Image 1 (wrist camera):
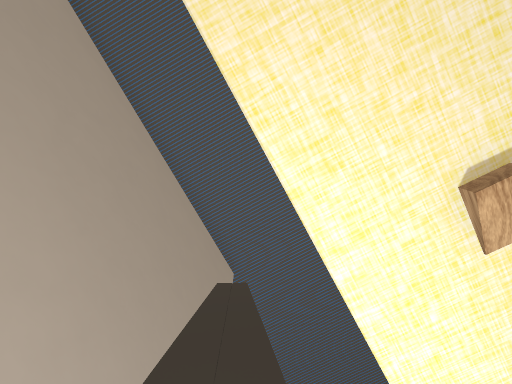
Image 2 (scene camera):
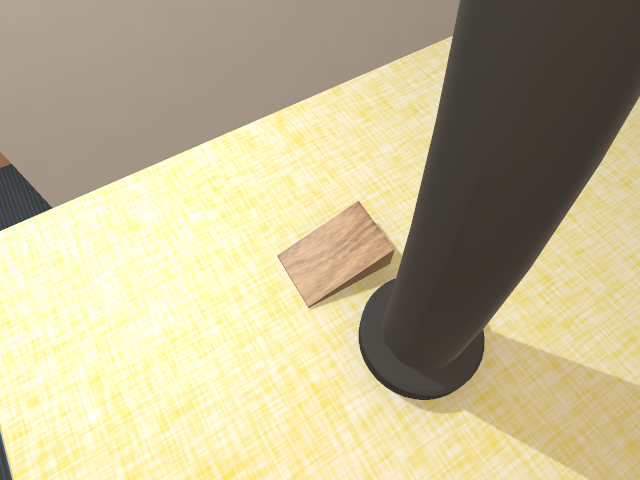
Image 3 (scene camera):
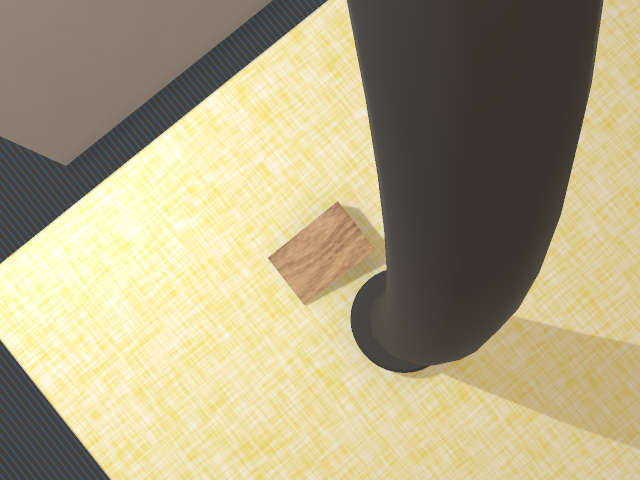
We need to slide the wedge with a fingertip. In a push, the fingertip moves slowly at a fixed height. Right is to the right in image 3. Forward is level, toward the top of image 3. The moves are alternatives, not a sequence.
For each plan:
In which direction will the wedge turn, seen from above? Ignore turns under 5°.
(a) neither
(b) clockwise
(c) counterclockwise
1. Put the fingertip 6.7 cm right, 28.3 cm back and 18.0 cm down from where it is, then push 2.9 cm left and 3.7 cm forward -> b
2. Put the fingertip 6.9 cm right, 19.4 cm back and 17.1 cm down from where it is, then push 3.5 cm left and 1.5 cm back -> c
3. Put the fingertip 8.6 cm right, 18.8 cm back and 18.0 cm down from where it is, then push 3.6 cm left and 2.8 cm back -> c
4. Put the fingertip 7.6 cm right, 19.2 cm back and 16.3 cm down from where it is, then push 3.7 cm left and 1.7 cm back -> c
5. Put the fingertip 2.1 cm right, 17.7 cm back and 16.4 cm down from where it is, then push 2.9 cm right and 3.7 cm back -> b
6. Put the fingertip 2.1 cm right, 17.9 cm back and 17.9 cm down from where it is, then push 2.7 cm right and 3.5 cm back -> b
